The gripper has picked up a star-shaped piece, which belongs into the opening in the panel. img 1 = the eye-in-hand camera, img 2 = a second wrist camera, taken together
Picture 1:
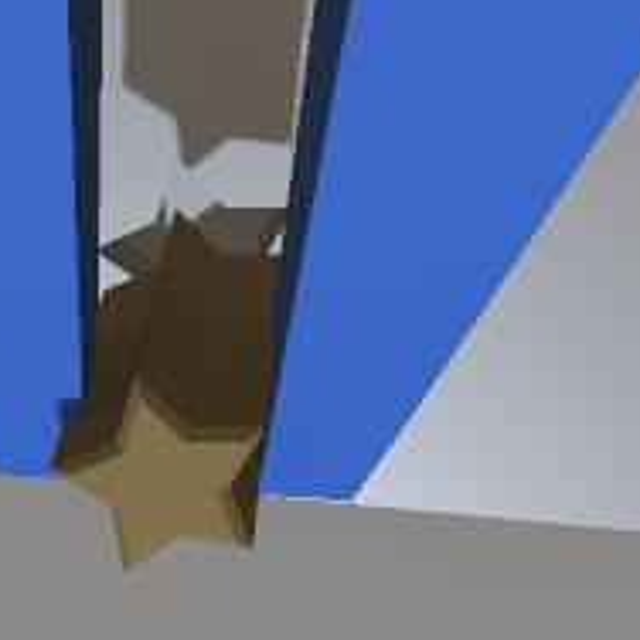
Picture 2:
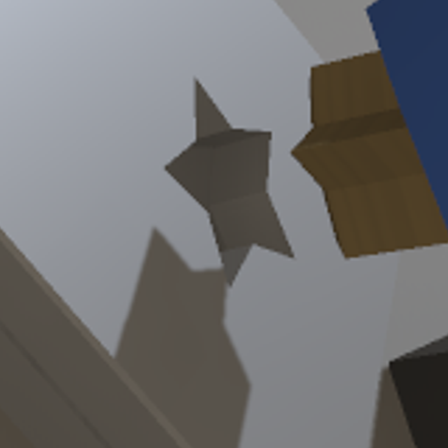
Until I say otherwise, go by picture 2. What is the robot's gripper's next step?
Tilt the star-shaped piece's tail end 3° up in the image, pivoting on its leading end. Move the star-shaped piece 0.7 mm up in the image and 1.0 mm farther from the camera. Then slide it straight in.
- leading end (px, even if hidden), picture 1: (200, 296)
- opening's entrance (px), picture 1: (200, 260)
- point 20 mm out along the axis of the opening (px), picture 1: (194, 369)
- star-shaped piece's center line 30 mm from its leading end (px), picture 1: (165, 482)
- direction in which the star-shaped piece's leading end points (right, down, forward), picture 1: [0.08, -0.57, 0.82]
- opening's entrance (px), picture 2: (231, 182)
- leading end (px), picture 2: (335, 165)
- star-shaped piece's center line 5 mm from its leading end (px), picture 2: (395, 153)
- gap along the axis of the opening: 10.1 mm
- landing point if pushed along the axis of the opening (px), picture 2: (227, 193)
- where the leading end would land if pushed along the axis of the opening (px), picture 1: (203, 245)
